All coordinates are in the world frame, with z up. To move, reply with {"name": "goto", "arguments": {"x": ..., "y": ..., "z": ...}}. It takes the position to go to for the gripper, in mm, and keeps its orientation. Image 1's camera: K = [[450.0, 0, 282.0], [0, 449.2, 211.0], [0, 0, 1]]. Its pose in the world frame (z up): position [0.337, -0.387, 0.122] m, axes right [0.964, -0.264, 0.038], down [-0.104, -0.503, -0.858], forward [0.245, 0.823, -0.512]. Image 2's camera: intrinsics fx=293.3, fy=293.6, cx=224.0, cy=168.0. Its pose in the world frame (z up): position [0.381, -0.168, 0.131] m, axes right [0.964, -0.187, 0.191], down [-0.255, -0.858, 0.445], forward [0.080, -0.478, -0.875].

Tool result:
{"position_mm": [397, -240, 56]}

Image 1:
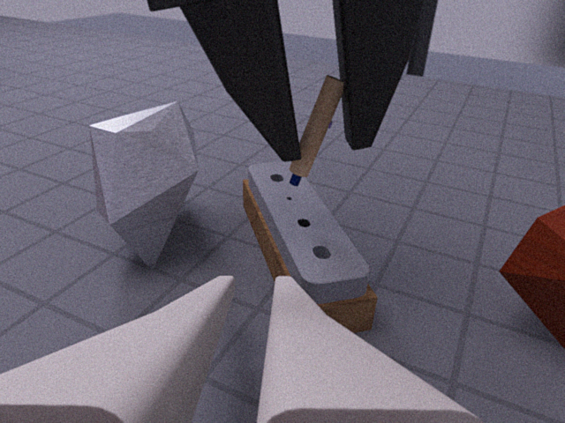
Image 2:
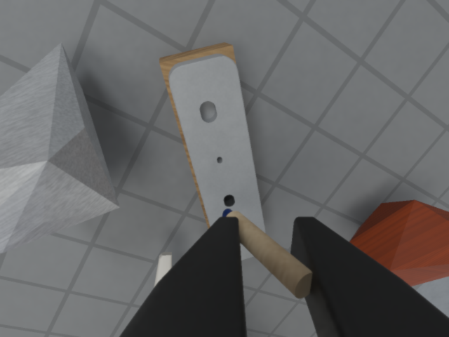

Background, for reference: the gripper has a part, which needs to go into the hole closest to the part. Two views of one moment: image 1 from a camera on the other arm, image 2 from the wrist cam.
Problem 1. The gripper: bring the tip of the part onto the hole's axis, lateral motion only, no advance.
{"name": "goto", "arguments": {"x": 401, "y": -245, "z": 56}}
